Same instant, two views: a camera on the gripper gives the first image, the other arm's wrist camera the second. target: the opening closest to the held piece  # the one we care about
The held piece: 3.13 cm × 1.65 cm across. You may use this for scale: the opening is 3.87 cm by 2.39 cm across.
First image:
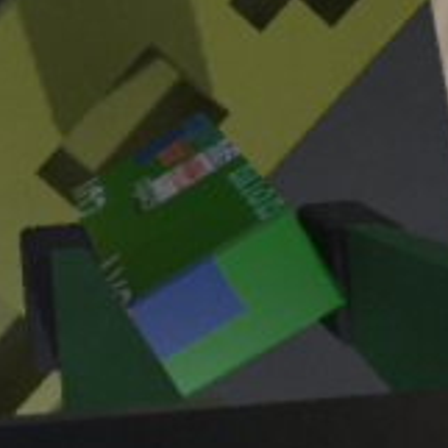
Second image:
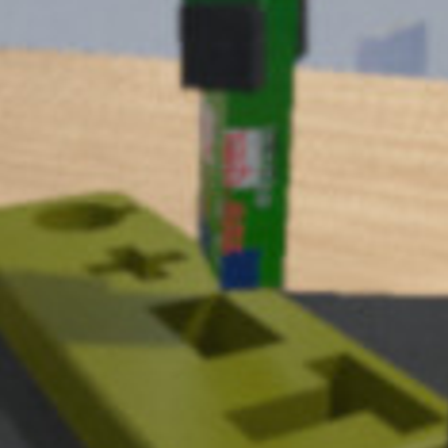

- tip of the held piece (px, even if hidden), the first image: [158, 183]
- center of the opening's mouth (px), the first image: [132, 143]
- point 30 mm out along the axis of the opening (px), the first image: [155, 164]
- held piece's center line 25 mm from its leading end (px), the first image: [174, 214]
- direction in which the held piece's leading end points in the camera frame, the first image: [0.03, -0.15, 0.99]
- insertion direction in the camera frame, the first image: [-0.02, -0.09, 1.00]
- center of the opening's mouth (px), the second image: [213, 323]
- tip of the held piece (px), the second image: [238, 265]
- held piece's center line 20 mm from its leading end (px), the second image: [241, 194]
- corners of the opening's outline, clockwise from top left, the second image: [143, 307], [220, 291], [288, 341], [205, 360]
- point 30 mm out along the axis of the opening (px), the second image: [212, 217]
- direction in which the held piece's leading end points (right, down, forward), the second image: [-0.01, 0.95, 0.30]
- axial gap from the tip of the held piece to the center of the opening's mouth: 16.5 mm
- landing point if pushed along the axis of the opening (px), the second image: [238, 322]
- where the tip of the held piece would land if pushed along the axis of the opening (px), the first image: [145, 170]
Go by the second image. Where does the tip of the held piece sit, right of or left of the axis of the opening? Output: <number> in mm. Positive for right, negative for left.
+6.8
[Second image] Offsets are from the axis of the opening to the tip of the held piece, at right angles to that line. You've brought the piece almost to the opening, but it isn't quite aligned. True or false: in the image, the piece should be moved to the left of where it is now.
True
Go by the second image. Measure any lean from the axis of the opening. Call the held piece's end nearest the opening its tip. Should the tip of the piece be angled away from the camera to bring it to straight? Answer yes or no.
no
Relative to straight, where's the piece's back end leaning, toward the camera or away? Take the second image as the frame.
It's leaning toward the camera.
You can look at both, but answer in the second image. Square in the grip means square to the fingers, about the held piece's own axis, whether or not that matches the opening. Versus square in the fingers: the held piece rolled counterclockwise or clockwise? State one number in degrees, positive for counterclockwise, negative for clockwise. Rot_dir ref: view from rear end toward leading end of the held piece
+29
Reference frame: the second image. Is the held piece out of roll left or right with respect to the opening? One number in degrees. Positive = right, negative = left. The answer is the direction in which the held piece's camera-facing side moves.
-16
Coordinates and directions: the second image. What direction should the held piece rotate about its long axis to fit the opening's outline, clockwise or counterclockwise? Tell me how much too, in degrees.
16 deg counterclockwise
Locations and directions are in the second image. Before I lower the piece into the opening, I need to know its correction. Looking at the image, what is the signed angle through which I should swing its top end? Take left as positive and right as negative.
2°
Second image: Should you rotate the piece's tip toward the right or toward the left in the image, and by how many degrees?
Toward the right, 2°
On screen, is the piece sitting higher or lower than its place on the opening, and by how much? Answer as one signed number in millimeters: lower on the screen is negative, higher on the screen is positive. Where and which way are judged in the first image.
-6.2 mm
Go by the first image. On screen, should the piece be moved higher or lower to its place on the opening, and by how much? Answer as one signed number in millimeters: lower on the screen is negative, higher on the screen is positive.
+6.2 mm
